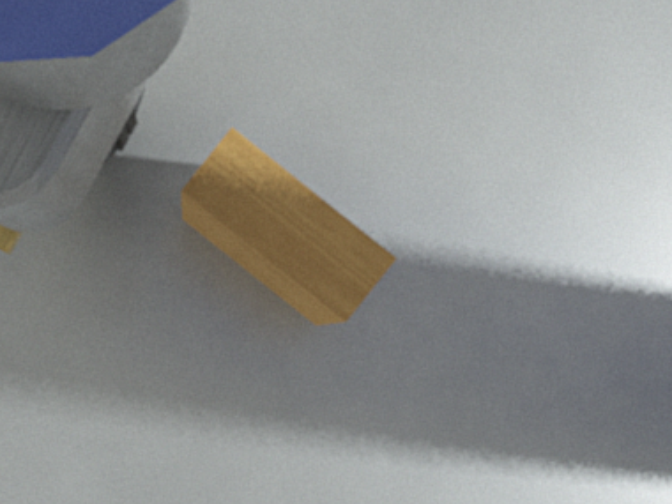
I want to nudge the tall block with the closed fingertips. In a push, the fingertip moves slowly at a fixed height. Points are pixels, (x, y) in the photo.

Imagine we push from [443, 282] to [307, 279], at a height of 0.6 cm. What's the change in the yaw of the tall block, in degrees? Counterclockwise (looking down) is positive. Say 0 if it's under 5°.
-13
